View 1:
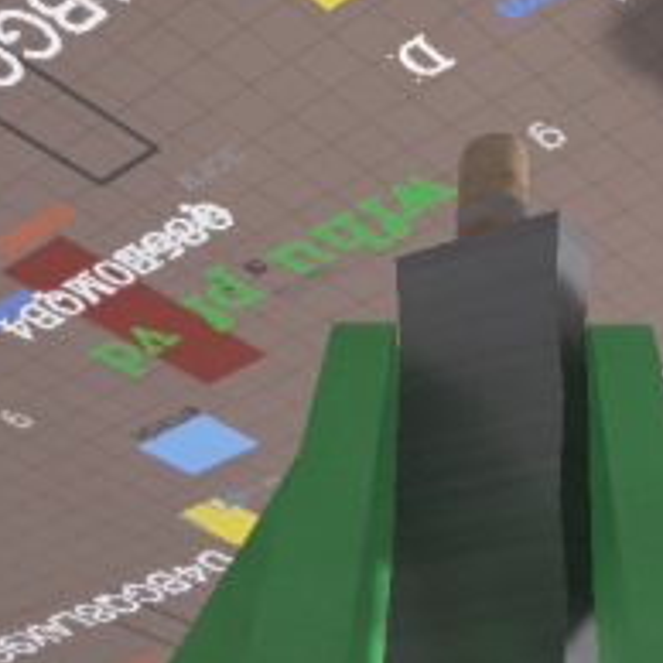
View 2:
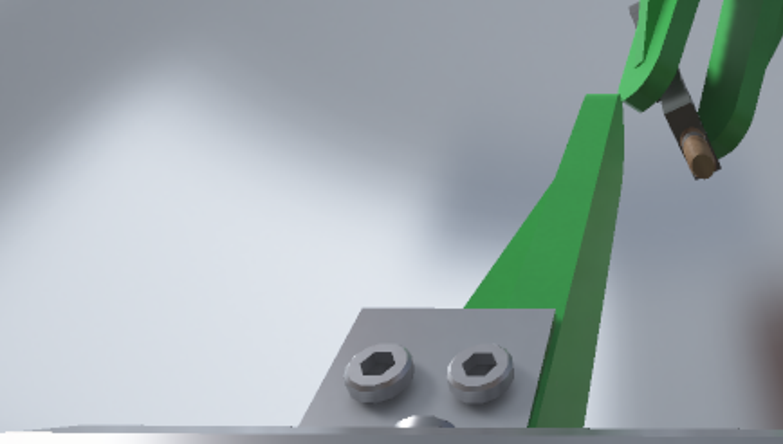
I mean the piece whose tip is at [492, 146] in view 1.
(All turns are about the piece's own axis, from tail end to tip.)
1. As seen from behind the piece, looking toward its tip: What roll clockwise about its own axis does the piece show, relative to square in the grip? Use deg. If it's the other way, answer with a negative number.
-30

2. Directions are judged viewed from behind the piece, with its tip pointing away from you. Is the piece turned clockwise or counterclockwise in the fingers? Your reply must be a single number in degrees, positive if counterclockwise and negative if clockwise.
30

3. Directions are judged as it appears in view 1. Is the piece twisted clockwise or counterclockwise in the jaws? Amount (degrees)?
30 deg counterclockwise

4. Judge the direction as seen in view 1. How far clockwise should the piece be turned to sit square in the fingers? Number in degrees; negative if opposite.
30
